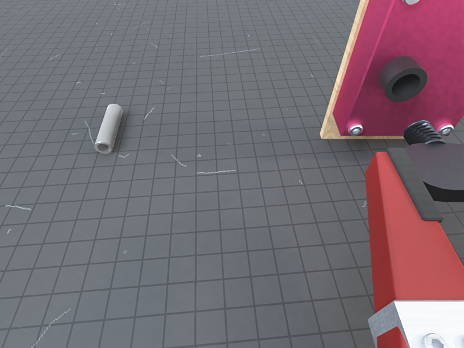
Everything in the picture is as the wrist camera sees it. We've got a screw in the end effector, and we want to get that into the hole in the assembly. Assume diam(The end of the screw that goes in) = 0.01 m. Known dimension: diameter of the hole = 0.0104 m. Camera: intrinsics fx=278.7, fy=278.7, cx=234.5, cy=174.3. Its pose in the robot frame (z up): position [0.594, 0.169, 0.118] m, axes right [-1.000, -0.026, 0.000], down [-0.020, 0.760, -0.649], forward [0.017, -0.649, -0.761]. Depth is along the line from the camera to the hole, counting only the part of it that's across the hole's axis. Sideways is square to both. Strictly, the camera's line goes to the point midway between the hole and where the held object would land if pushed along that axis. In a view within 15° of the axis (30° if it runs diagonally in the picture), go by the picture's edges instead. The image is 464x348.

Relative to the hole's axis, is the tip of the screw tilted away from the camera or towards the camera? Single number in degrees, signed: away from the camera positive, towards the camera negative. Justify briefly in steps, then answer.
If it were straight, the screw would be seen about 50° from end-on
It's seen about 48° from end-on
Its tail end leans 50 - 48 = 2° towards the camera, so its tip points away from the camera
=> 2
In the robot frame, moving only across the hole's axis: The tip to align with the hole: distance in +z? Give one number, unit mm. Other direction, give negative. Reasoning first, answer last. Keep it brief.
Move right ≈ 5.2 mm, along [-0.69, -0.02, 0.72]
Move away from the camera ≈ -5.2 mm, along [-0.72, -0.02, -0.69]
z: 5.2 × 0.72 + -5.2 × -0.69 = 7.3 mm
=> 7.3
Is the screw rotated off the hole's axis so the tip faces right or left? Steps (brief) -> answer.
Tip at [416, 130]
30 mm back along its center line: [460, 190]
If it were straight, that would be at [457, 193]
The difference has a component of 4.3 px right
At about 3.94 px/mm, that's 4.3 / 3.94 = 1.1 mm
Its tail end leans asin(1.1 / 30) = 2° that way, so its tip points left
=> left
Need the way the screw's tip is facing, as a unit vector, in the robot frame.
[0.03, -1.00, -0.05]
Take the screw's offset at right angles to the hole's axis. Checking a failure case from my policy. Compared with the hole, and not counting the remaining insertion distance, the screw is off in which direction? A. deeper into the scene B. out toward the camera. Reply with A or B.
A
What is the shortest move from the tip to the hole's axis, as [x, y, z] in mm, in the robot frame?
[0.2, 0.0, 7.3]
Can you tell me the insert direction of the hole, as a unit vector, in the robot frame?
[0.03, -1.00, 0.00]
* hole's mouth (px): [405, 85]
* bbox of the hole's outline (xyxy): [391, 74, 420, 96]
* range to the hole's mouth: 13.6 cm
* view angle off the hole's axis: 43 degrees
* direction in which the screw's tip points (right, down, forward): [0.00, -0.73, 0.69]
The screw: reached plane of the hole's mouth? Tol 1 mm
no
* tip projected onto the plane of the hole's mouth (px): [398, 101]
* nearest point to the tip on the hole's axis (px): [426, 114]
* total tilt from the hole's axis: 3 degrees
